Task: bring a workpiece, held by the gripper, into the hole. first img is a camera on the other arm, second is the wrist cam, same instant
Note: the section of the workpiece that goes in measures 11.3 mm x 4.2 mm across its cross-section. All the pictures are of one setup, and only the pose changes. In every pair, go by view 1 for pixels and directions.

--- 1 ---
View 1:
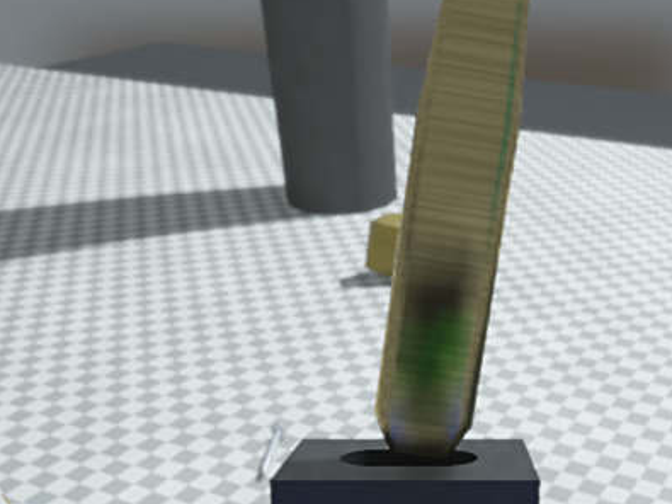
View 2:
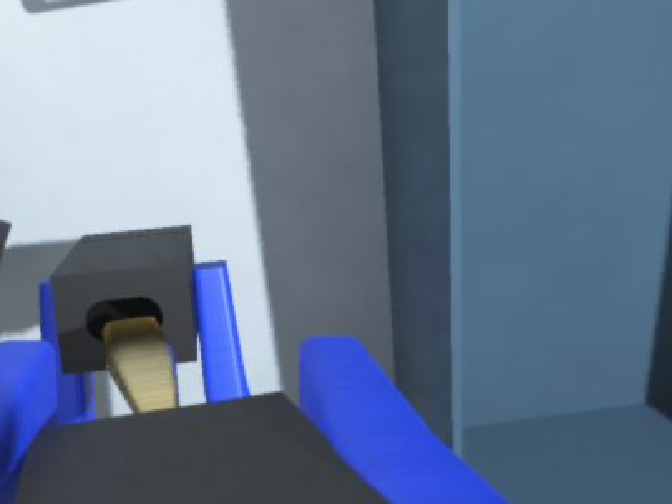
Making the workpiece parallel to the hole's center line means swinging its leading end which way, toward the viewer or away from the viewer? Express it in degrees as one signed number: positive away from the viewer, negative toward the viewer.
+7

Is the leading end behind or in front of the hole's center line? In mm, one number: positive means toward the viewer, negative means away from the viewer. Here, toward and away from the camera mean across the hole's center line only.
+1.3

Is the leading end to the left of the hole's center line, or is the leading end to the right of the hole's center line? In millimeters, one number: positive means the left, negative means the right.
-1.0

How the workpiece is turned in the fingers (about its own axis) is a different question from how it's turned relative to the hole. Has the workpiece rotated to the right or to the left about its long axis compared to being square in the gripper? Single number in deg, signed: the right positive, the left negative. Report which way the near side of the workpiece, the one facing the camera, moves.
+6

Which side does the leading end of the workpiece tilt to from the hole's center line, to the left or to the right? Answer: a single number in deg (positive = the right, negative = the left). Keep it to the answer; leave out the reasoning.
-9
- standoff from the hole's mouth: 0.7 mm

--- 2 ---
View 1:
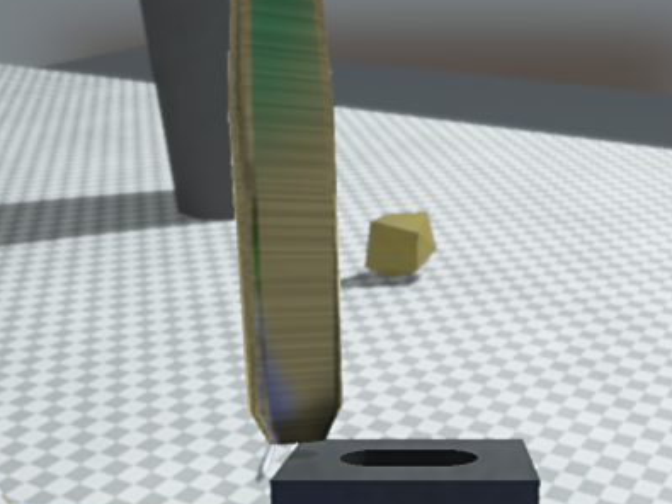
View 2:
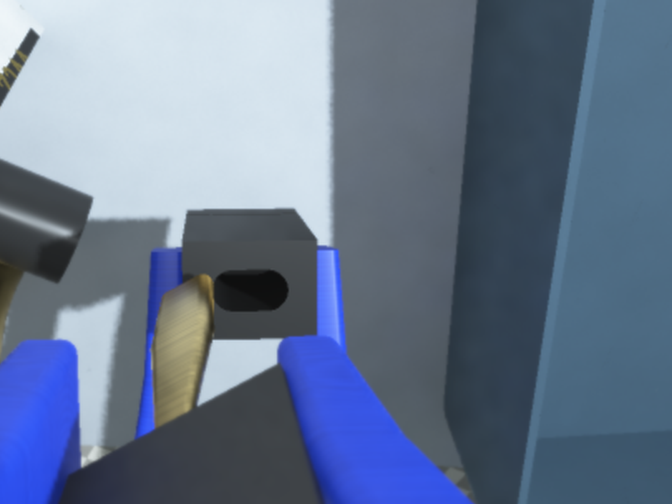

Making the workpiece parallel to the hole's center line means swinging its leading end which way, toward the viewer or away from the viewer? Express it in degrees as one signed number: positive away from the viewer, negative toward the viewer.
0

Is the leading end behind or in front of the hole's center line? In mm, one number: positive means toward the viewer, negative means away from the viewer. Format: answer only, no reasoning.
-2.5

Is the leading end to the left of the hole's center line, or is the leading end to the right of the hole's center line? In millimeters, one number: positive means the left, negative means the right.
+12.7

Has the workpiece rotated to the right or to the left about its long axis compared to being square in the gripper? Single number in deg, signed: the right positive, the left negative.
+28

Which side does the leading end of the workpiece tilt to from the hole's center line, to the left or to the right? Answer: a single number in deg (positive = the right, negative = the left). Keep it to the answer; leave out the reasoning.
0
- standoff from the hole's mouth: 1.7 mm

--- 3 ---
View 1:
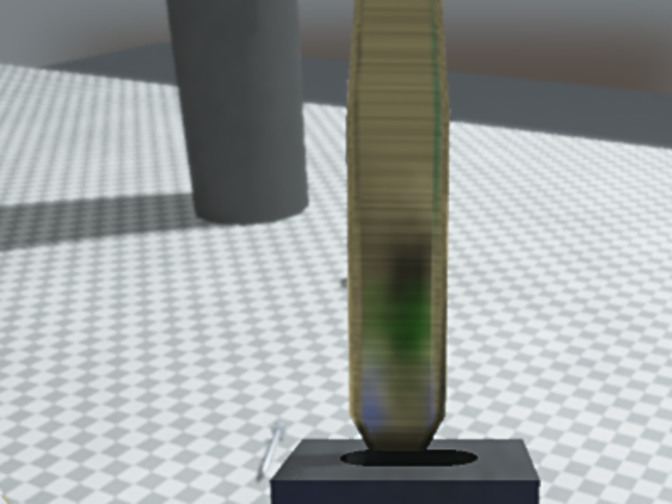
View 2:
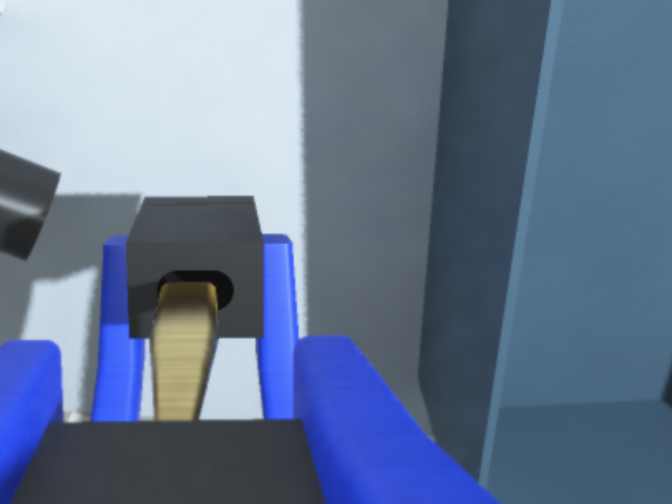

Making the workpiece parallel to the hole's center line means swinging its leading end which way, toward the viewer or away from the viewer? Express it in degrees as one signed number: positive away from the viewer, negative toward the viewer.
+4

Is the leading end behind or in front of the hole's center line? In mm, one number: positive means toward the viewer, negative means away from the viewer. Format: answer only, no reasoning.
-0.9

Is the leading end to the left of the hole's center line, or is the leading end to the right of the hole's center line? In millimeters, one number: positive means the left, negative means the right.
+1.3

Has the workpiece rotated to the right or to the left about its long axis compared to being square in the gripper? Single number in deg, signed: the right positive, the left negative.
0

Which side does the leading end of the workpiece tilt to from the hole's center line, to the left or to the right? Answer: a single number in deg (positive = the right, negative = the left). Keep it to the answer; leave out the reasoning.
-1
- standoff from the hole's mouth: 0.8 mm

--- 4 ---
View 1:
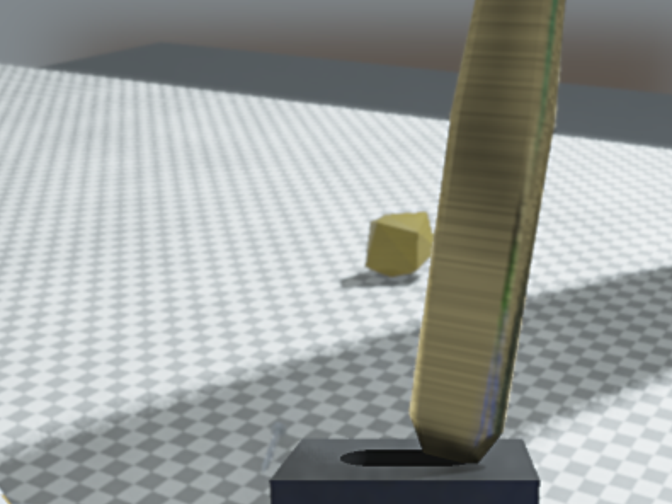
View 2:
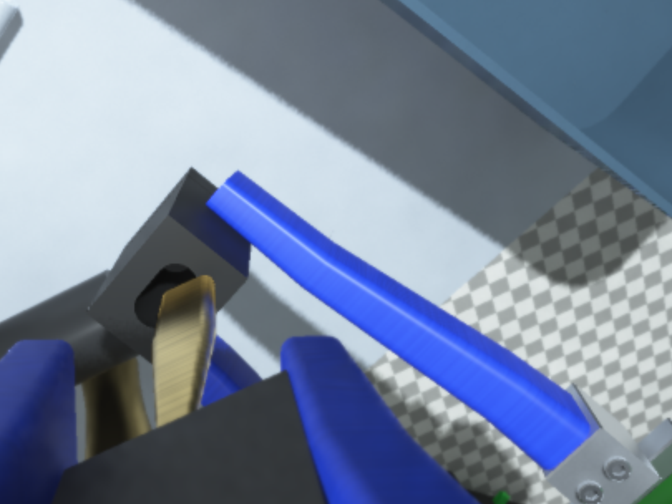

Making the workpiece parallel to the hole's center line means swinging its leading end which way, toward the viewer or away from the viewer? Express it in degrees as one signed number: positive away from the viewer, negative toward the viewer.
+1

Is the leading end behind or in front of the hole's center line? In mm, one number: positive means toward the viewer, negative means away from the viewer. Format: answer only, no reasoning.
+2.5

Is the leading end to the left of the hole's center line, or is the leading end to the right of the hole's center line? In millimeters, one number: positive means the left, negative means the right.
-4.7

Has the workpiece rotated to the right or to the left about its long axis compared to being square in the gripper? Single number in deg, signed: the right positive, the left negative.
+25

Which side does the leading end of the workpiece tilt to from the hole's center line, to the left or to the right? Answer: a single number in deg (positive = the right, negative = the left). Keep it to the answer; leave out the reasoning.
-8
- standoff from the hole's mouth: 0.6 mm

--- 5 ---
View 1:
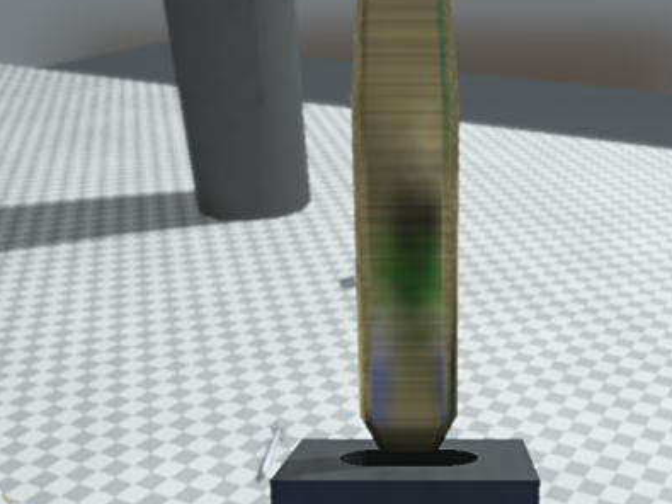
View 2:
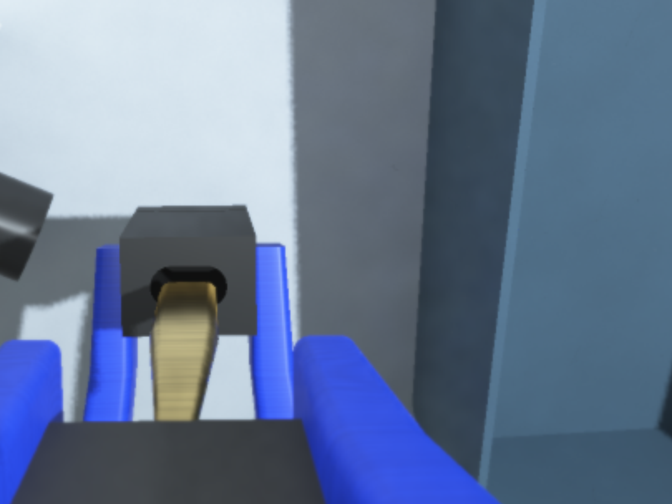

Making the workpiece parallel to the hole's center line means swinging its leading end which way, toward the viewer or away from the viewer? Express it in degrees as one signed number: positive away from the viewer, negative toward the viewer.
0

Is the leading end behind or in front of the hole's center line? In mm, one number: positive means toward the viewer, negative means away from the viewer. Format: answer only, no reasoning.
0.0

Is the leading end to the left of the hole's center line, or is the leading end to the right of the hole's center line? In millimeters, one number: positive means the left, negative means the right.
0.0

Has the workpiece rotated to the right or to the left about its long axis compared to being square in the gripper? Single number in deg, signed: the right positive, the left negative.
0

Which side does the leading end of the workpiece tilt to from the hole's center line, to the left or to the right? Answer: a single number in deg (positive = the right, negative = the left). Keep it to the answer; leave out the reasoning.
0
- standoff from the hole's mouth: 0.9 mm
